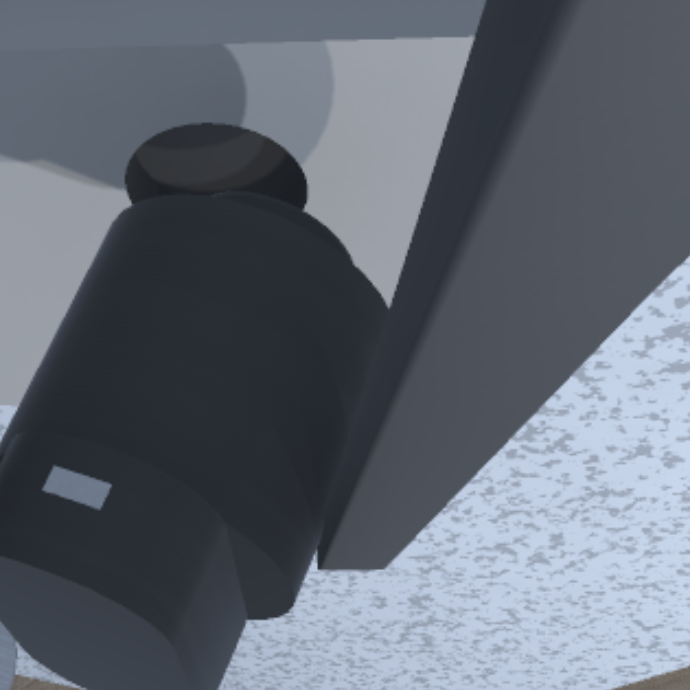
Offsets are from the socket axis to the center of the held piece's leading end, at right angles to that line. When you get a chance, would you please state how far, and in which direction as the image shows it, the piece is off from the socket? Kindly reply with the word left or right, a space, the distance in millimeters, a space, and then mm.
right 7.3 mm
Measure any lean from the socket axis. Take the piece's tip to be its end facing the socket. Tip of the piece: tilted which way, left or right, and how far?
16° to the right
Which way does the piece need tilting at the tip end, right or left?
Left
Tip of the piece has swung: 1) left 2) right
2
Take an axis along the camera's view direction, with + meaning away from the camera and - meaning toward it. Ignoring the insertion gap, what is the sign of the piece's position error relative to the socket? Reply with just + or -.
-
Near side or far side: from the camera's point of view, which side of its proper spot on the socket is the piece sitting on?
Near side
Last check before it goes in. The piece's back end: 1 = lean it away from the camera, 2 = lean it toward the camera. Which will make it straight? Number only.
2
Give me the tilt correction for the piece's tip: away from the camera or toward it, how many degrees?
Away from the camera, 3°
